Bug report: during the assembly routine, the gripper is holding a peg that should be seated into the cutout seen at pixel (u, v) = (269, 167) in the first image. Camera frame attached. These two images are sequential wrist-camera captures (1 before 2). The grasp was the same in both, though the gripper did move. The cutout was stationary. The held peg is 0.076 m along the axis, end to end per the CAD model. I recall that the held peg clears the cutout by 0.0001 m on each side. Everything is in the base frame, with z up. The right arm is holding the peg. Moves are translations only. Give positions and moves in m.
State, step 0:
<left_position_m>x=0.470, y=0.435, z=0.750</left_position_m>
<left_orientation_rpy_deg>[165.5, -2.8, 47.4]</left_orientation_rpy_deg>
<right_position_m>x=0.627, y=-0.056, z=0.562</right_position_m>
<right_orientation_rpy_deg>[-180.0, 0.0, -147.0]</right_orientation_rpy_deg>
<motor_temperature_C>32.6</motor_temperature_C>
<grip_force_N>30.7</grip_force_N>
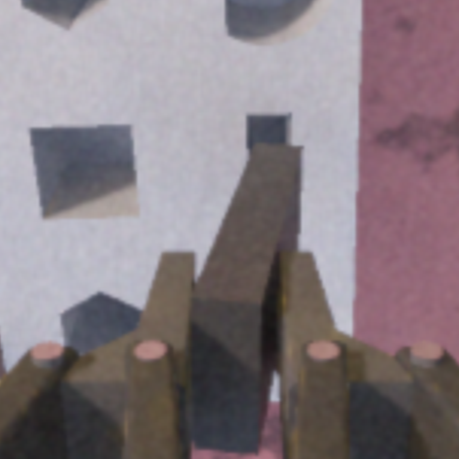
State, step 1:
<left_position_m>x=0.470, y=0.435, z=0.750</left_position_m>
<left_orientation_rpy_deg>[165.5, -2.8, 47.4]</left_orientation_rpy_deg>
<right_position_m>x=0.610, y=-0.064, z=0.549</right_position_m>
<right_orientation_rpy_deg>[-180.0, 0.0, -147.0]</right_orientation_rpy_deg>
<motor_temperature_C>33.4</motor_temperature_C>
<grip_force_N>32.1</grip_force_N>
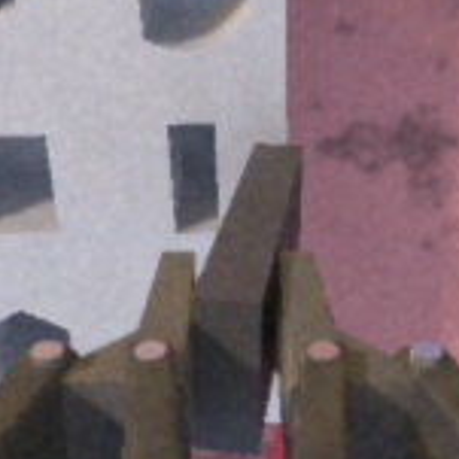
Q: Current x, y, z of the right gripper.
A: x=0.610, y=-0.064, z=0.549
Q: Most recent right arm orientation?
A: [-180.0, 0.0, -147.0]
